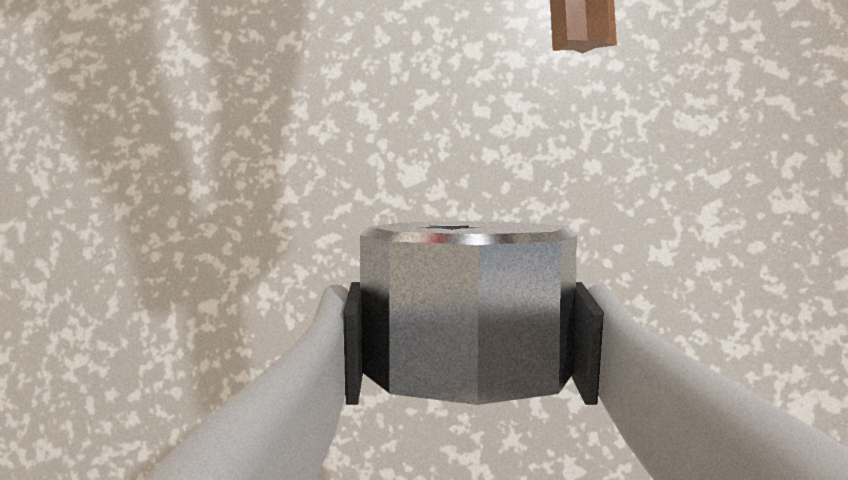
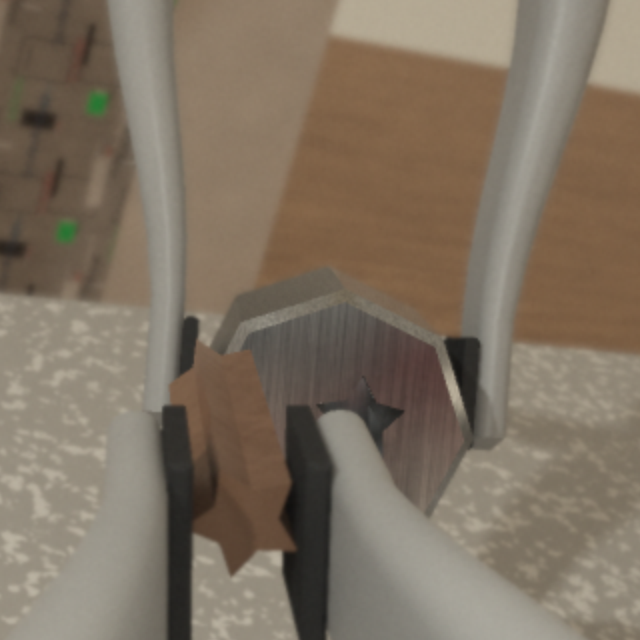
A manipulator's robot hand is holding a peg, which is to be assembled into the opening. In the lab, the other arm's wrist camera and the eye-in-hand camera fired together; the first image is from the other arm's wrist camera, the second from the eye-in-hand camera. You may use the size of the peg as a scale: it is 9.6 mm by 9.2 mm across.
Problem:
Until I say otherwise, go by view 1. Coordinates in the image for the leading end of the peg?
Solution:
[585, 45]
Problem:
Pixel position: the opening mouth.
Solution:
[450, 227]
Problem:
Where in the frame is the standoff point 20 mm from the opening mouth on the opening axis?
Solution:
[450, 106]
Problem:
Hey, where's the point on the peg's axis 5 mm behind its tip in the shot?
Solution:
[583, 12]
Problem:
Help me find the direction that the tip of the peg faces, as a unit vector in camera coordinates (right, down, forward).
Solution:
[0.05, 1.00, -0.02]
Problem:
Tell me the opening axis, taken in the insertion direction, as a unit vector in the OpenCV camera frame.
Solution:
[0.00, 1.00, 0.07]
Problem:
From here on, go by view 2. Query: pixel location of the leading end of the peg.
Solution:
[215, 379]
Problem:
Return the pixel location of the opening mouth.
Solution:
[359, 421]
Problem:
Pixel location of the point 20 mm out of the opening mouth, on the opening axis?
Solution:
[378, 463]
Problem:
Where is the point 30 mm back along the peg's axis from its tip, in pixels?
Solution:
[235, 479]
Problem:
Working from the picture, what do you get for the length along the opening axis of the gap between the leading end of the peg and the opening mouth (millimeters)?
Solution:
28.1 mm
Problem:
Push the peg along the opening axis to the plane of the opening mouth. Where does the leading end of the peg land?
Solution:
[212, 334]
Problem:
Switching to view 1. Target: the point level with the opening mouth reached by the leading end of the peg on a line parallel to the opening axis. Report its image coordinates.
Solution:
[582, 231]
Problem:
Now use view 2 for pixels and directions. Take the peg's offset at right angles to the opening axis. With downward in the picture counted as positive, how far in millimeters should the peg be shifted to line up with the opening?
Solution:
+11.4 mm
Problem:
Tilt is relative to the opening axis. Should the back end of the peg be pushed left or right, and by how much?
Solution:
Left, 3°
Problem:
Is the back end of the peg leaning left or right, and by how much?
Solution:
Right, 3°
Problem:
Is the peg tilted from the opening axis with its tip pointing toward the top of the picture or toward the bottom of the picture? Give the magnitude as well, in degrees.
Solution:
Up, 5°
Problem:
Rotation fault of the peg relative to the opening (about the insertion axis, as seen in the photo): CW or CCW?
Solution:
CCW
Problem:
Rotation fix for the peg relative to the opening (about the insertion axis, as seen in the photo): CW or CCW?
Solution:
CW
